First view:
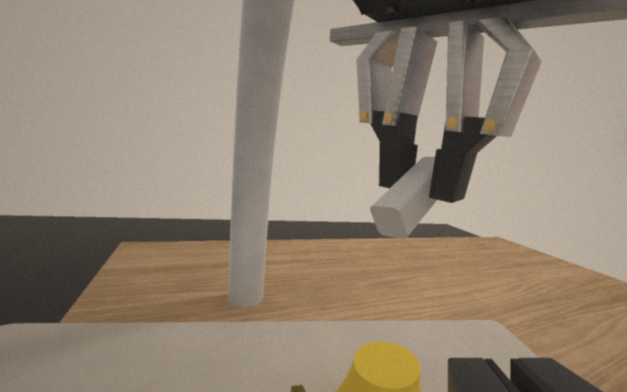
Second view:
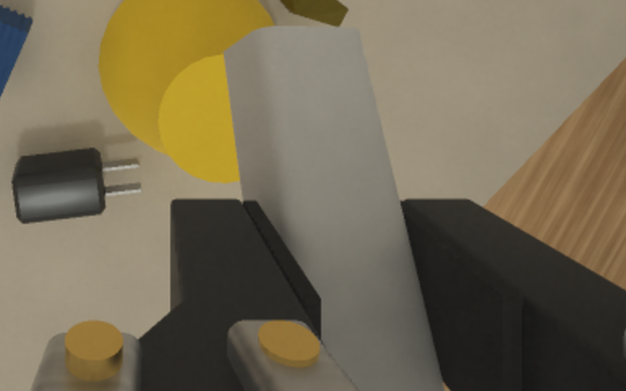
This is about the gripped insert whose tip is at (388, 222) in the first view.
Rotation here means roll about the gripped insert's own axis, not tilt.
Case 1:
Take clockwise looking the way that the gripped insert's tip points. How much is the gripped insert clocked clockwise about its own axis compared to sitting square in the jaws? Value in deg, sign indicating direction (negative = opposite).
9

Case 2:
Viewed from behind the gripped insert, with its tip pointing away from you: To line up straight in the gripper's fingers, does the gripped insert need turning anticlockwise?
Yes

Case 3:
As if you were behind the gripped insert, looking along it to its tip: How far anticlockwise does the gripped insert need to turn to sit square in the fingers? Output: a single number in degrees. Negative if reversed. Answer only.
9

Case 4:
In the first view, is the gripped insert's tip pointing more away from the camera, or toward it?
Toward
